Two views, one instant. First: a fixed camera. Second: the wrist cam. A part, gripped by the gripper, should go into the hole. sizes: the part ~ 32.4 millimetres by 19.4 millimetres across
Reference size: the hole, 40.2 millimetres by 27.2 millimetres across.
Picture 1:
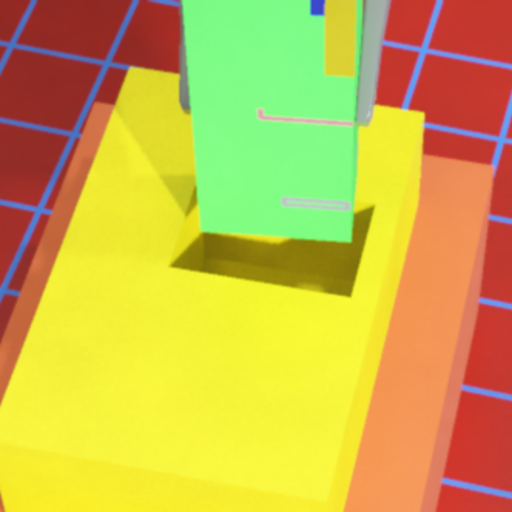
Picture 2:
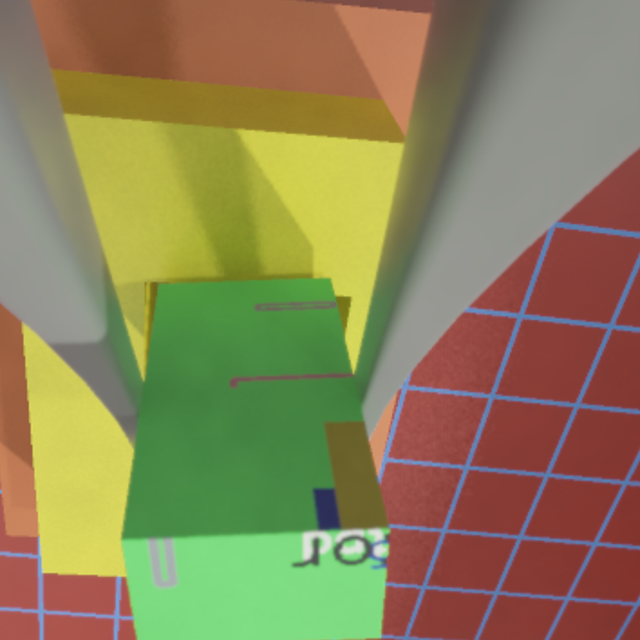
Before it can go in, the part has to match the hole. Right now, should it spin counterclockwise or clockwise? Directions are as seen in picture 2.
clockwise

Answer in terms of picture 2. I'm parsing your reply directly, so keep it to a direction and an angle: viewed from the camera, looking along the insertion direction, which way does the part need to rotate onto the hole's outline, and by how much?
clockwise 7°

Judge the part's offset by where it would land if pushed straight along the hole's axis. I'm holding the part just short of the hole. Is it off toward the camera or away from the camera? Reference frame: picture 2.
It's off toward the camera.

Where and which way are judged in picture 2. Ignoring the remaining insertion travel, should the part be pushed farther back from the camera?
Yes.

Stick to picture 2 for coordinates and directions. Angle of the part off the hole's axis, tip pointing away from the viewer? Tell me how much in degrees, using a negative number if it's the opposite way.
0
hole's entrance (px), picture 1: (273, 235)
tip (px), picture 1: (279, 203)
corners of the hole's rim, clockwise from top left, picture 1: (198, 175), (375, 204), (351, 298), (167, 267)
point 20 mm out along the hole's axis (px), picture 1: (271, 171)
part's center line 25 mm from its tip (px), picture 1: (278, 121)
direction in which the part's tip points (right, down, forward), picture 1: [-0.01, 0.56, 0.83]
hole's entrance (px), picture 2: (243, 351)
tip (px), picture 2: (246, 326)
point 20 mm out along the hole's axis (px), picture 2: (245, 404)
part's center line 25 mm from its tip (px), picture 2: (249, 395)
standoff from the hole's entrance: 2.8 mm
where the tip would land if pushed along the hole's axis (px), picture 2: (246, 320)
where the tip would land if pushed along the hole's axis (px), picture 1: (280, 211)
